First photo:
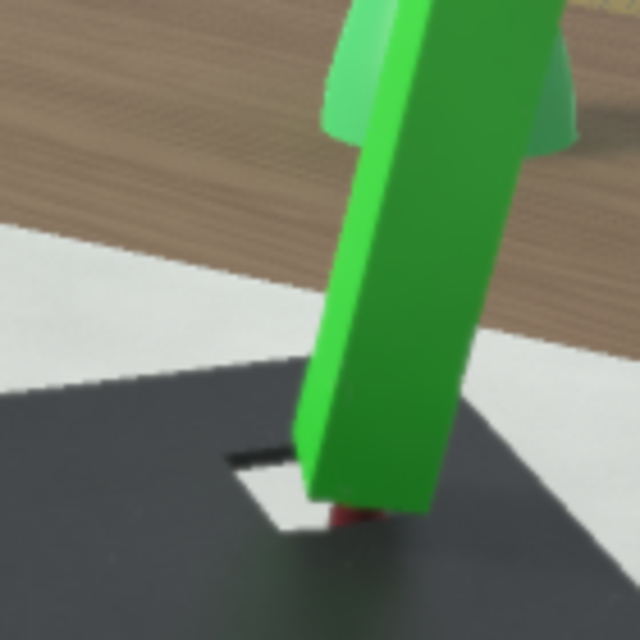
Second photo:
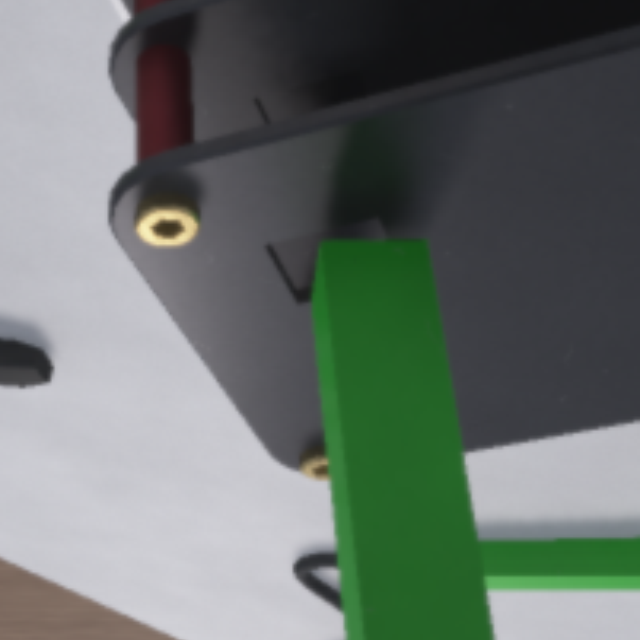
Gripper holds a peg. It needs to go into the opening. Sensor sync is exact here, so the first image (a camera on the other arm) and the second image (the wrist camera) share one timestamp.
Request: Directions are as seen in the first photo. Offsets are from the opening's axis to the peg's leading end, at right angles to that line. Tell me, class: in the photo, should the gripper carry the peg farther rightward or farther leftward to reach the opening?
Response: It should carry it farther leftward.

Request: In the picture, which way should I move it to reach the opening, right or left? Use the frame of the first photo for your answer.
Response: left

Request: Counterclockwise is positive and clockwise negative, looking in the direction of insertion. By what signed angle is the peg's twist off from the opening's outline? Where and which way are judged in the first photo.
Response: -21°

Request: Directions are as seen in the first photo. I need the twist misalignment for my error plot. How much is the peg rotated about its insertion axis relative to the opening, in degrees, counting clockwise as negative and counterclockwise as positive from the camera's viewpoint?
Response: -21°

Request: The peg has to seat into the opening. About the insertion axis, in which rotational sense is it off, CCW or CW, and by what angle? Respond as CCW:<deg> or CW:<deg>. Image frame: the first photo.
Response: CW:21

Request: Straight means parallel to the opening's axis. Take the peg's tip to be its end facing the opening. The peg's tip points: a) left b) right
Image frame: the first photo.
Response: a

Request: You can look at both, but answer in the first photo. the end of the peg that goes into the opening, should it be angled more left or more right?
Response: right

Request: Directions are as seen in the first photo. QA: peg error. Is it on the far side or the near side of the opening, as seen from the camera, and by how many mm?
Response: Near side, 1 mm
